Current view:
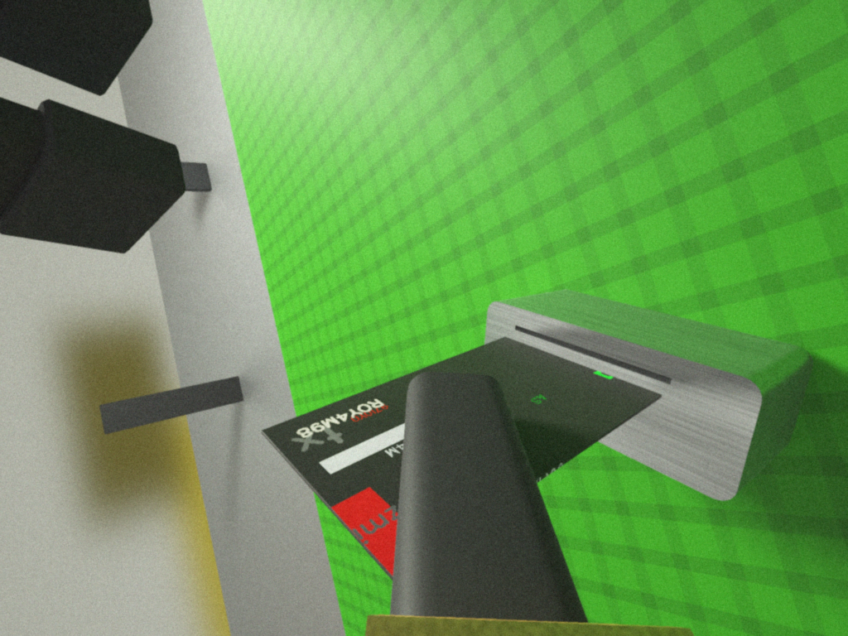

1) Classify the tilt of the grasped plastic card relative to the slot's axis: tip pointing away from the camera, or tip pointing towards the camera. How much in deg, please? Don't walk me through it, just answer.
towards, 3°

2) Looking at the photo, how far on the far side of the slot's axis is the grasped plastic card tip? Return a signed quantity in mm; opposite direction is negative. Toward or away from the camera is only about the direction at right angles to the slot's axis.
0

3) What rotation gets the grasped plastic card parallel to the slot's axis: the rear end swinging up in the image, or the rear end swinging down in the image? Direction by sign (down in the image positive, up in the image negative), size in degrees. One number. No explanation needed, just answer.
-5

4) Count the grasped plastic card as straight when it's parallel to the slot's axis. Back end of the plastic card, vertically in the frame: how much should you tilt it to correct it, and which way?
5°, up

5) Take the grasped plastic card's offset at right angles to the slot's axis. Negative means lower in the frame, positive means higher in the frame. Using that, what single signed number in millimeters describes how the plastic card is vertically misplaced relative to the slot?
-3 mm

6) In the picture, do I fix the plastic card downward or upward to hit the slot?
Fix it upward in the picture.
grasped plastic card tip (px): (572, 362)
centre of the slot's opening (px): (582, 350)
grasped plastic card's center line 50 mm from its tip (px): (449, 423)
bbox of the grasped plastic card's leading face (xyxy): [508, 337, 657, 395]
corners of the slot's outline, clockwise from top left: (516, 325), (669, 377), (668, 384), (516, 330)
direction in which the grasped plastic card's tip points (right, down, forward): [0.78, -0.24, 0.58]
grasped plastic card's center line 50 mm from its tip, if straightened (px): (449, 403)
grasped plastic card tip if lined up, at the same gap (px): (569, 355)
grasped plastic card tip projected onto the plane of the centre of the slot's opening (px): (586, 358)
